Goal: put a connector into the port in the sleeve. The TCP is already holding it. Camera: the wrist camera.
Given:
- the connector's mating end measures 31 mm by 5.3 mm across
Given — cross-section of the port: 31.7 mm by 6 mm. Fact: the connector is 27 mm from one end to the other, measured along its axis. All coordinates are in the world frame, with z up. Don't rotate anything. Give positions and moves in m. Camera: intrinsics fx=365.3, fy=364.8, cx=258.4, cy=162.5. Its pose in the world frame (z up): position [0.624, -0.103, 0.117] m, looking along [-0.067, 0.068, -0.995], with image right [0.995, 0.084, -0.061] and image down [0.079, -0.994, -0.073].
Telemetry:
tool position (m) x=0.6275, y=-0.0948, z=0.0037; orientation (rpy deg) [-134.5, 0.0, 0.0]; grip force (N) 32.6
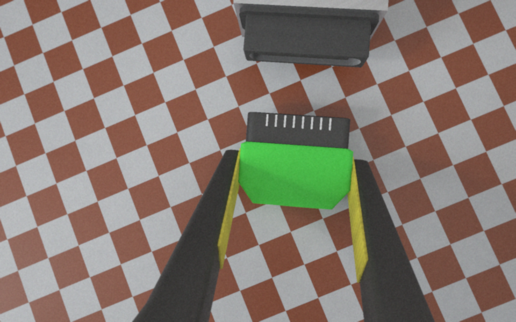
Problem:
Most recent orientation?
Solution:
[-134.5, 0.0, 0.0]
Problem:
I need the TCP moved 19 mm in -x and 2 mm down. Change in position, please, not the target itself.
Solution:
x=-0.0190, y=0.0000, z=-0.0020
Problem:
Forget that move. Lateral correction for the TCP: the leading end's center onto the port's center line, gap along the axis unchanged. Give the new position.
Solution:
x=0.6277, y=-0.0948, z=0.0107
